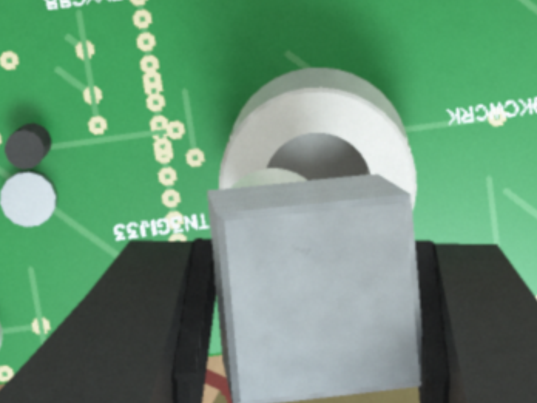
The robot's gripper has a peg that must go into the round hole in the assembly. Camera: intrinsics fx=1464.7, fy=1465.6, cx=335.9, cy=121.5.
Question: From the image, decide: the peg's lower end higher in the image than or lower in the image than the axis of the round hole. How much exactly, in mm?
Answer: Lower, 2 mm

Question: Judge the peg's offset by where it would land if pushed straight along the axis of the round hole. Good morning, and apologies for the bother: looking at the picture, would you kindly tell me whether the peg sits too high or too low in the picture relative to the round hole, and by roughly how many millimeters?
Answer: Too low, by 2 mm

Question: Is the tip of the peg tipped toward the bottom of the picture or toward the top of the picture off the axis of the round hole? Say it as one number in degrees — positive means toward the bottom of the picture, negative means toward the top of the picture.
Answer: 7

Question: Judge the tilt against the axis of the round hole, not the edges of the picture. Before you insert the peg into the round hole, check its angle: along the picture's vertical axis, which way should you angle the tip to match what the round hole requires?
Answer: Up

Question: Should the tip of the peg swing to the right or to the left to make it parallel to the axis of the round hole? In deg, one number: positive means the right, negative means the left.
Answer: 7
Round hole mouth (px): (317, 186)
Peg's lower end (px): (272, 224)
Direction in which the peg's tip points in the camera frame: [-0.13, -0.06, 0.99]
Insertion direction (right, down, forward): [0.00, -0.18, 0.98]
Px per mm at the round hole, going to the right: 10.0
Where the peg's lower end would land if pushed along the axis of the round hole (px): (276, 202)
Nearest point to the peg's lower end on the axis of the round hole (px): (316, 207)
